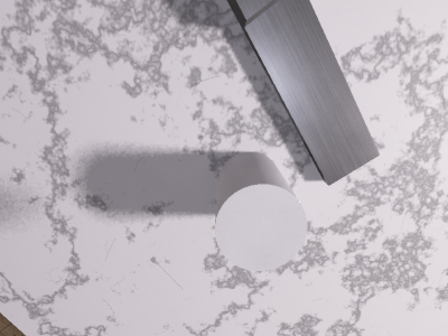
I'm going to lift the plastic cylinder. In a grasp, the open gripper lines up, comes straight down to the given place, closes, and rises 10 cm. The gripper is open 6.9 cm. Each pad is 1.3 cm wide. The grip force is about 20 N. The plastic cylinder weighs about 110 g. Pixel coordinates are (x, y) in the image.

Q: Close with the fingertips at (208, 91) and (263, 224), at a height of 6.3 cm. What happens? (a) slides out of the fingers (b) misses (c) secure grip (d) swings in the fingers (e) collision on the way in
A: e
